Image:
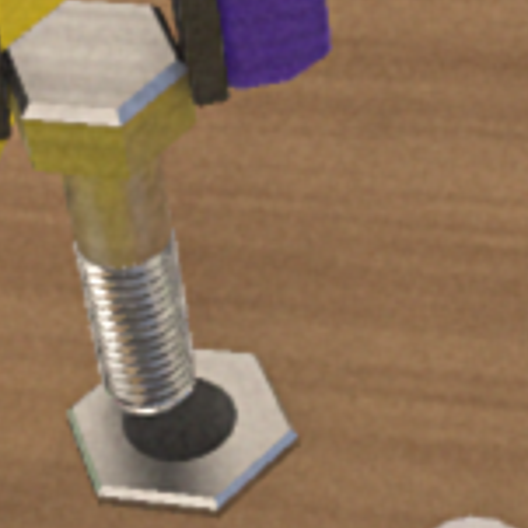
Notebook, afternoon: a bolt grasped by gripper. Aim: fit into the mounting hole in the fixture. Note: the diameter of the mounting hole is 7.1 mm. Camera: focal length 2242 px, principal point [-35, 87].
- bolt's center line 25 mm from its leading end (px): [98, 93]
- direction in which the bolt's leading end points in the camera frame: [0.17, 0.72, 0.68]
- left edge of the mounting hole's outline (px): [122, 427]
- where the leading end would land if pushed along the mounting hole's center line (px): [150, 383]

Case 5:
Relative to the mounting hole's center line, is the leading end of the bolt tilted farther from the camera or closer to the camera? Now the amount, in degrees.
farther, 5°

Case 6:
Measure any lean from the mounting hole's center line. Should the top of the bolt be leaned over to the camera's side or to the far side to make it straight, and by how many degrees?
To the far side, 5 degrees.
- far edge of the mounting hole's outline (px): [172, 377]

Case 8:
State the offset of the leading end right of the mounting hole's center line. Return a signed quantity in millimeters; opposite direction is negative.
-1
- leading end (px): [149, 378]
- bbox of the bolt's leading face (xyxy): [103, 342, 195, 416]
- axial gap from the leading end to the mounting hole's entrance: 0 mm
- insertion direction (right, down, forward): [0.17, 0.78, 0.61]
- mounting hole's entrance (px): [179, 418]

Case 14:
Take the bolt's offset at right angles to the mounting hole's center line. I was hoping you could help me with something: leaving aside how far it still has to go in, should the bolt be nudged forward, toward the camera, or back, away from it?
forward

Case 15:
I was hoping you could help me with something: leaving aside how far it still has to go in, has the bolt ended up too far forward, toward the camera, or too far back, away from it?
back
